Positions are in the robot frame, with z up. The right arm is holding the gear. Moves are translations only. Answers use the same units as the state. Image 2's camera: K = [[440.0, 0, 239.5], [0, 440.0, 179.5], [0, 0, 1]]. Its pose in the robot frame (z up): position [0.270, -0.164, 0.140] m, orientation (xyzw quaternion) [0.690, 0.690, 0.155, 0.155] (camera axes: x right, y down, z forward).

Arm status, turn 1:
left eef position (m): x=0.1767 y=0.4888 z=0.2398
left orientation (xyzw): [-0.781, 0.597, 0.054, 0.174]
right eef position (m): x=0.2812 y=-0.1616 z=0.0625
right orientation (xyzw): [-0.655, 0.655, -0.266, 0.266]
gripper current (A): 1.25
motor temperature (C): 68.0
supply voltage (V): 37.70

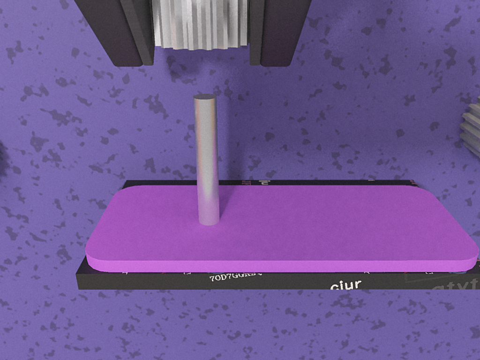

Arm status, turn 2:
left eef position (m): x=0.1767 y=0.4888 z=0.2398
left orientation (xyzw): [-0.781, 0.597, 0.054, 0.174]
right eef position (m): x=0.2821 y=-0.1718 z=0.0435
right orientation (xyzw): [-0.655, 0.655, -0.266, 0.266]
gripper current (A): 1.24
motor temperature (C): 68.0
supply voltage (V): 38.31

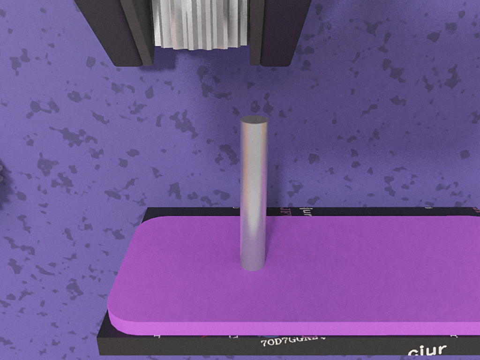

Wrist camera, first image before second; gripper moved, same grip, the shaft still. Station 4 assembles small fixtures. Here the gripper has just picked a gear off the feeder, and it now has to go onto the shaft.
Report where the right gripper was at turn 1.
x=0.2812 y=-0.1616 z=0.0625

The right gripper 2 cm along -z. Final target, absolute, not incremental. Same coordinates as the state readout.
x=0.2821 y=-0.1718 z=0.0235
